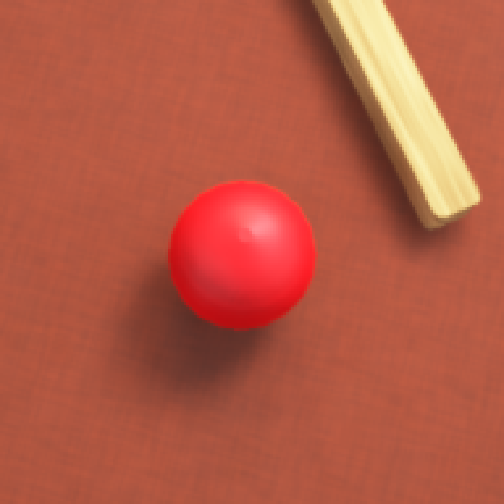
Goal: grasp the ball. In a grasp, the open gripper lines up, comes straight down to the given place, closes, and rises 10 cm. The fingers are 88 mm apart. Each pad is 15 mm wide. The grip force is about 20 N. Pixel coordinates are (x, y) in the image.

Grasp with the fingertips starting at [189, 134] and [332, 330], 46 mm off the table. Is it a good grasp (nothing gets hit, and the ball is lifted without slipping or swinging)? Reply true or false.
false
